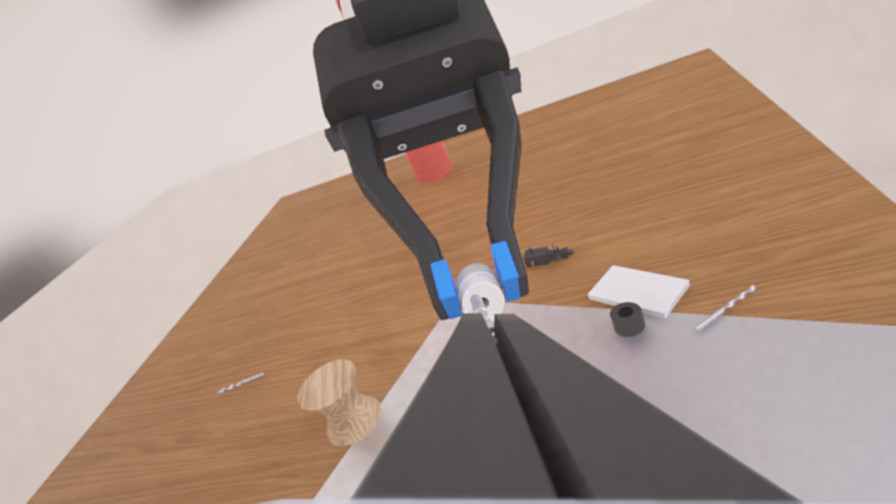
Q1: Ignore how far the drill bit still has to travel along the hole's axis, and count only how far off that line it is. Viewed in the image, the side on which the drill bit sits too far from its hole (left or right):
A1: Left

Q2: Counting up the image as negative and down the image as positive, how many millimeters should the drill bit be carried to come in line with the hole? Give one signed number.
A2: +3 mm

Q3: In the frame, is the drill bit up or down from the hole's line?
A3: It's up from the line in the frame.

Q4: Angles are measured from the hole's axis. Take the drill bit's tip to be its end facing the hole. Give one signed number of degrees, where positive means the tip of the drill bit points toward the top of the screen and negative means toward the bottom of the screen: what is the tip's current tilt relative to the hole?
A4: -2.2

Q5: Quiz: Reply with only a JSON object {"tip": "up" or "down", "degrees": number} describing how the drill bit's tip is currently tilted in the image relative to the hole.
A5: {"tip": "down", "degrees": 2.2}

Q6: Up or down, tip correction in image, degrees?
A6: Up 2.2°
